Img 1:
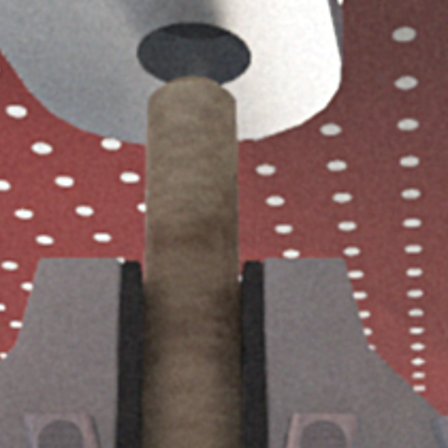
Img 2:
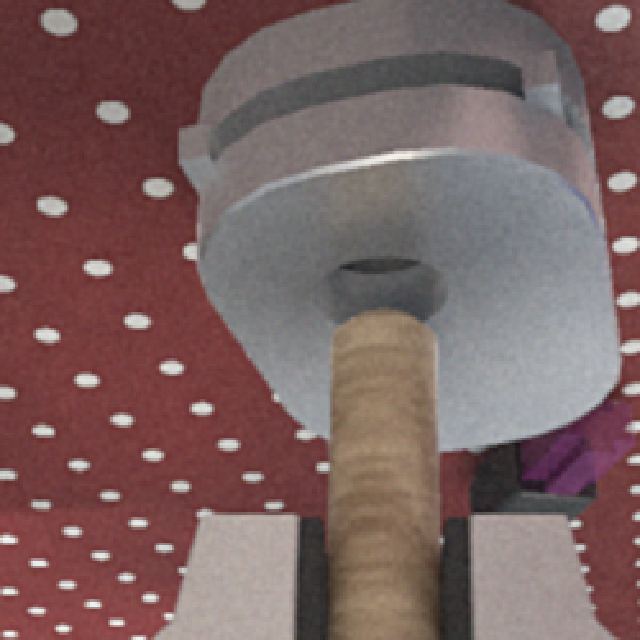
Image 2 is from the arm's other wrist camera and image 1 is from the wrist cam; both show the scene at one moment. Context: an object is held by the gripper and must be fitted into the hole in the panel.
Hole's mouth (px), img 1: (194, 56)
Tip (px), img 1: (192, 93)
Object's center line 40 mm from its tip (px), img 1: (192, 422)
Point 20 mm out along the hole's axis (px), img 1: (186, 208)
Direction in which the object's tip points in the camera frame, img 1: [0.00, -0.93, 0.36]
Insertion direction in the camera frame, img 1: [0.05, -0.93, 0.36]
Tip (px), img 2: (383, 328)
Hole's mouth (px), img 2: (381, 295)
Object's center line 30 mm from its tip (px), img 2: (383, 611)
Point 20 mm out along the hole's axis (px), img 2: (390, 473)
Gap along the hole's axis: 4 mm
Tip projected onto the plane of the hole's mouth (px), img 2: (382, 290)
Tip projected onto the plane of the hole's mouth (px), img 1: (193, 61)

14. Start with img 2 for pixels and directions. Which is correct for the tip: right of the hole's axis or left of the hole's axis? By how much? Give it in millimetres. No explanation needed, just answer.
0 mm

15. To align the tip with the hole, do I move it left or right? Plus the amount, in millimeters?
0 mm

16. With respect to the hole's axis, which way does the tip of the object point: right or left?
Right

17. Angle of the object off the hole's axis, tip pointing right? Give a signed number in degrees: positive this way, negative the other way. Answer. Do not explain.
+3
